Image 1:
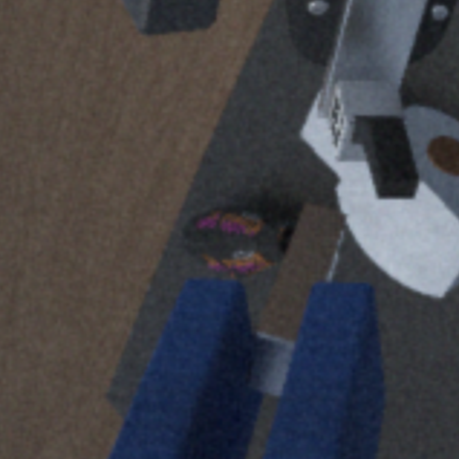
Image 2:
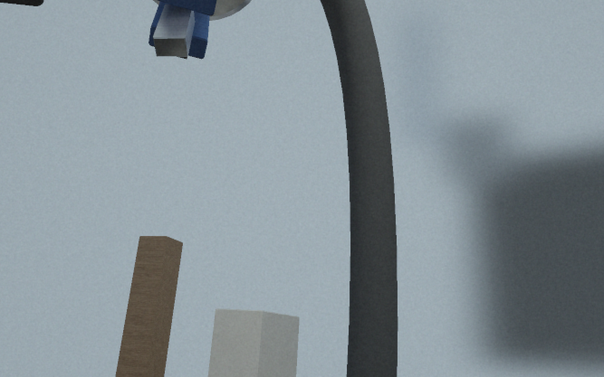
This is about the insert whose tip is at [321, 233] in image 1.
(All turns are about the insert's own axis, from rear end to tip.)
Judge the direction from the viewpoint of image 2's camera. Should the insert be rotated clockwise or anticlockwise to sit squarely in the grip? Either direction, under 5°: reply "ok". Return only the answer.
clockwise
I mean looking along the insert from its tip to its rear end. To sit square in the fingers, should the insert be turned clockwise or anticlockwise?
clockwise
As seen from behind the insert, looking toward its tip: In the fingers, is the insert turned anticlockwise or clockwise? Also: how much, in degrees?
clockwise, 17.2°
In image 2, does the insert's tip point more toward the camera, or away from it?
toward
